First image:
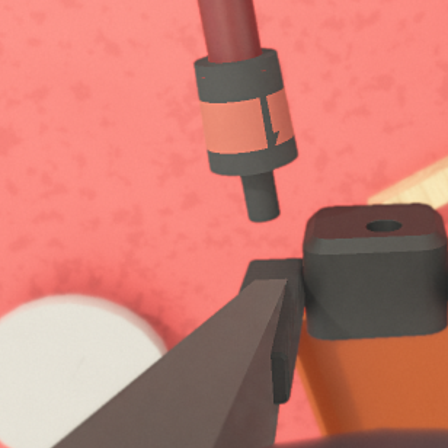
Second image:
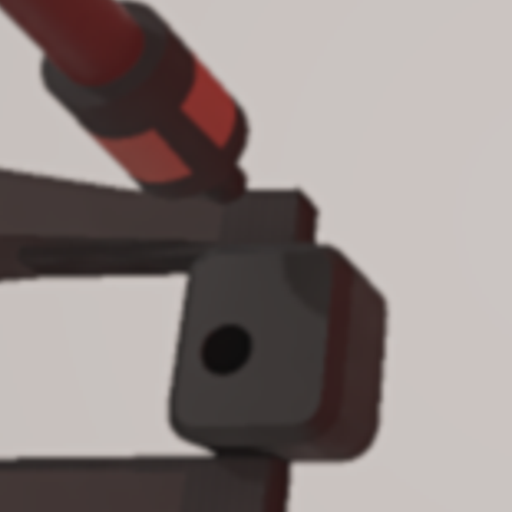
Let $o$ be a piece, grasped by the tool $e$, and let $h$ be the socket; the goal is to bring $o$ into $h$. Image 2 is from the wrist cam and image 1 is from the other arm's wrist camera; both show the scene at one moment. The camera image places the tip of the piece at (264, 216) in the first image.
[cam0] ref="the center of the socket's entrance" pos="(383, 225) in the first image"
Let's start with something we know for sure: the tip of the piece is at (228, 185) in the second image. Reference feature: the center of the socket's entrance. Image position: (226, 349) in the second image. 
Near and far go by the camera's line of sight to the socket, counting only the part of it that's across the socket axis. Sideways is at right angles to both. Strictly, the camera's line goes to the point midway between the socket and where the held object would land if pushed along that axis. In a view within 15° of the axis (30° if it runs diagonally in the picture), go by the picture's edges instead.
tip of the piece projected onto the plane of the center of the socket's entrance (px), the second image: (237, 194)
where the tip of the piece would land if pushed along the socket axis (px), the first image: (265, 232)
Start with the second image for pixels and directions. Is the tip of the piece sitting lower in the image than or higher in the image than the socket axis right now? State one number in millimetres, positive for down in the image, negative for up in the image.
-15
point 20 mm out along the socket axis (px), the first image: (380, 107)
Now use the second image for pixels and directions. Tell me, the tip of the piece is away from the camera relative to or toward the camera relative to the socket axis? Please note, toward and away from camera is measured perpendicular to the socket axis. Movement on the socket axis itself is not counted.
away
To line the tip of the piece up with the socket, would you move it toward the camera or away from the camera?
toward
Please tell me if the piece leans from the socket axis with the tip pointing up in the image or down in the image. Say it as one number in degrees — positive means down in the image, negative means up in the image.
+3
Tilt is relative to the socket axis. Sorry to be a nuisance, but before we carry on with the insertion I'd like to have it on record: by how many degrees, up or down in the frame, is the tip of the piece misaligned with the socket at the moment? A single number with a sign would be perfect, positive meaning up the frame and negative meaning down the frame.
-3°
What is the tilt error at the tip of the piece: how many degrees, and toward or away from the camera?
5° toward the camera
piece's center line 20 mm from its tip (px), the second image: (138, 89)
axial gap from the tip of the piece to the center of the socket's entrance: 3 mm
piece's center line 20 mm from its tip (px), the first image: (242, 96)
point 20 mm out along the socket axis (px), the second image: (136, 297)
